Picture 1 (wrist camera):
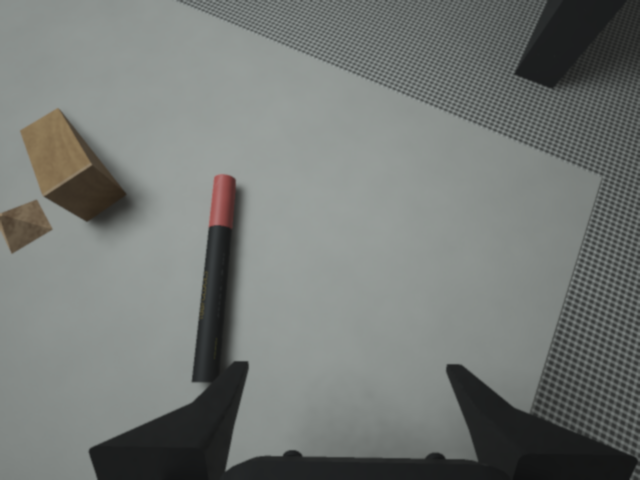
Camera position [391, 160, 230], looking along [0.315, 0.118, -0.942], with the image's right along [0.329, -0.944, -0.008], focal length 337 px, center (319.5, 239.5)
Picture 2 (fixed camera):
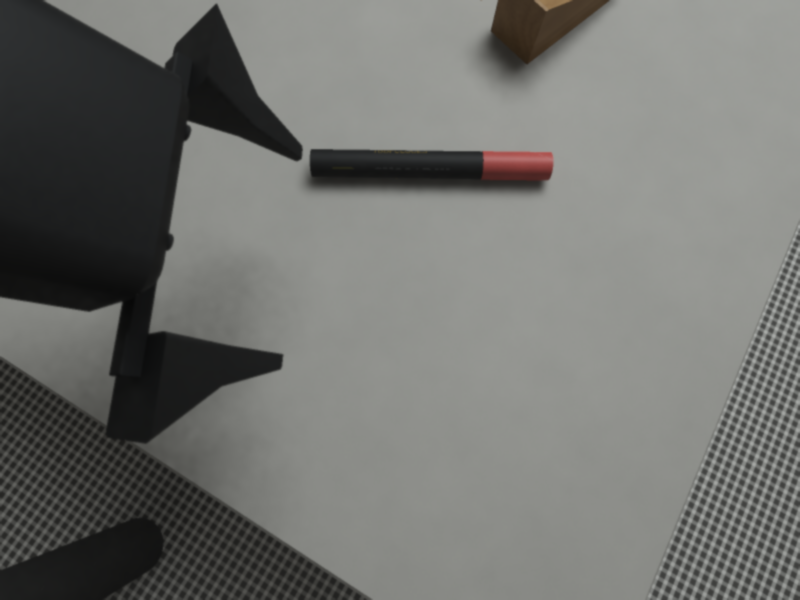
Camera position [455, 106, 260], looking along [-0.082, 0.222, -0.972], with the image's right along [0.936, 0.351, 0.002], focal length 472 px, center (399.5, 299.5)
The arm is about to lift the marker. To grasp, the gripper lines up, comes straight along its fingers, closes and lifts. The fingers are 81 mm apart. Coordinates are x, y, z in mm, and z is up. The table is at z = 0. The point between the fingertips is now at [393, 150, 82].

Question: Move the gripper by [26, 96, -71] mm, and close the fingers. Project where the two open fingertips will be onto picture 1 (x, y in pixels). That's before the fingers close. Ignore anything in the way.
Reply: [154, 273] and [275, 274]

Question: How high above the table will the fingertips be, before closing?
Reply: 12 mm

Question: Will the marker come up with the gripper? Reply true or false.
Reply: true
